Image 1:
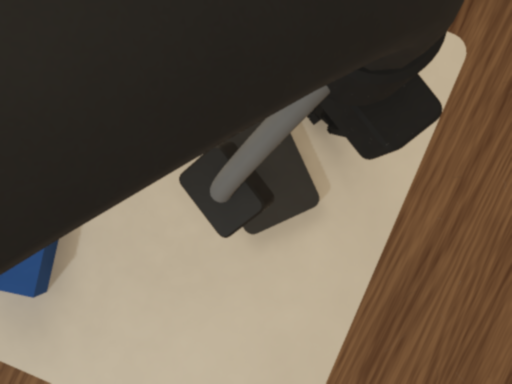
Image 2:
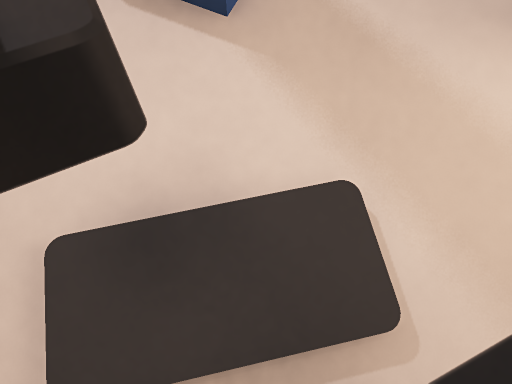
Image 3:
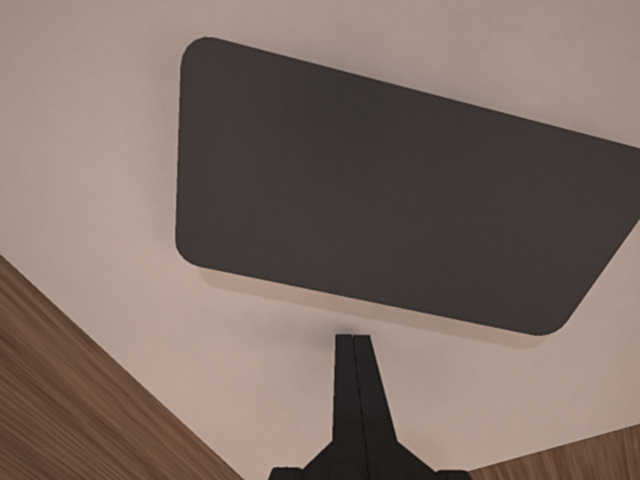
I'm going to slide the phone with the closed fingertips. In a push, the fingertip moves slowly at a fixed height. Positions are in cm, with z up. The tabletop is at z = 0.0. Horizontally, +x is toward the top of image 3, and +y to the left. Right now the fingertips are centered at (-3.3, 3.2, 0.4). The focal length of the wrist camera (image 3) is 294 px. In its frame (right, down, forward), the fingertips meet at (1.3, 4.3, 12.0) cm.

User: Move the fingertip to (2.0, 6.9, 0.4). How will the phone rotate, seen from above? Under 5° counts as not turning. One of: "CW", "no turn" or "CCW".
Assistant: CW
